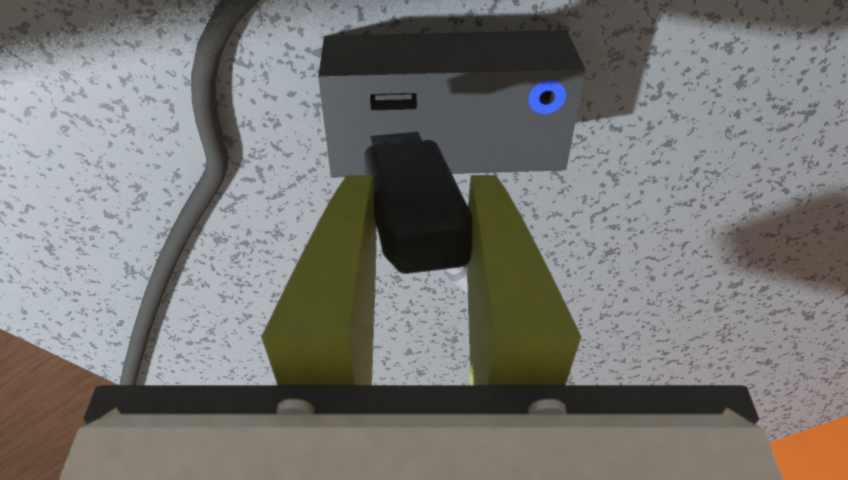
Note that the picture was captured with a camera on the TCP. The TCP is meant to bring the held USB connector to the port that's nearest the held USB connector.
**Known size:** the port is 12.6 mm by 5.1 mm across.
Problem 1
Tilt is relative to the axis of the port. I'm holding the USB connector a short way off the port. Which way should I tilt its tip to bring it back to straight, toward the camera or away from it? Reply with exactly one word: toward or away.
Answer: toward
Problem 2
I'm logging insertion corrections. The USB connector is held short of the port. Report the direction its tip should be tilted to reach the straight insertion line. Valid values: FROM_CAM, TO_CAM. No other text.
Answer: TO_CAM
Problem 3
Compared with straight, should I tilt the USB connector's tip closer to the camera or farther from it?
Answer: Closer to the camera.
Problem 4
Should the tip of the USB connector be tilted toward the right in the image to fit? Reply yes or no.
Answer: yes
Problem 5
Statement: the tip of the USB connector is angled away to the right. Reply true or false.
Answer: false
